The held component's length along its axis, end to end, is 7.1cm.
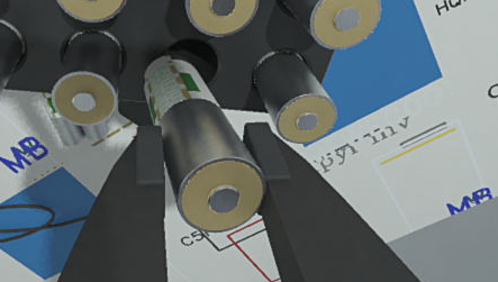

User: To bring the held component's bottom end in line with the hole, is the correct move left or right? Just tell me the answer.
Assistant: Right
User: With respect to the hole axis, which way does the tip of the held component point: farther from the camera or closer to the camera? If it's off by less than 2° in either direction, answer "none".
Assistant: Farther
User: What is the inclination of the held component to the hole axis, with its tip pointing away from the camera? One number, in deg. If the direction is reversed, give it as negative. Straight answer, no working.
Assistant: 7
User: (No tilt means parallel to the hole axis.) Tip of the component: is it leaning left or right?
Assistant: Left.
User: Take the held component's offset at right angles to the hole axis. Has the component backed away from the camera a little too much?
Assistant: Yes
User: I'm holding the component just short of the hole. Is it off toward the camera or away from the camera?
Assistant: It's off away from the camera.
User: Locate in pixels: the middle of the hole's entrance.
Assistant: (189, 67)
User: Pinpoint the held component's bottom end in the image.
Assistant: (170, 80)
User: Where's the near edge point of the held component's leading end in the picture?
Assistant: (165, 55)
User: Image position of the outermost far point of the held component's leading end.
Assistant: (174, 104)
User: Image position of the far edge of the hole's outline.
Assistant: (193, 91)
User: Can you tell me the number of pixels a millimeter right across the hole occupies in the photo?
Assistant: 2.6
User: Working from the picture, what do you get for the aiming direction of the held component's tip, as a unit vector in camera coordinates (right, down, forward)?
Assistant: [-0.15, -0.37, 0.91]
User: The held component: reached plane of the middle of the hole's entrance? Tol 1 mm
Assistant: No
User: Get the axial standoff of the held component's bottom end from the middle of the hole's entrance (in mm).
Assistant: 6.5 mm
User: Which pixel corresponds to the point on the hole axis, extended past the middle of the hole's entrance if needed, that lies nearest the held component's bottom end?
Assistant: (191, 75)
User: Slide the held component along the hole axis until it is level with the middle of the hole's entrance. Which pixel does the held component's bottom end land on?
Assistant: (169, 72)
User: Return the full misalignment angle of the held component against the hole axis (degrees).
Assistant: 10°
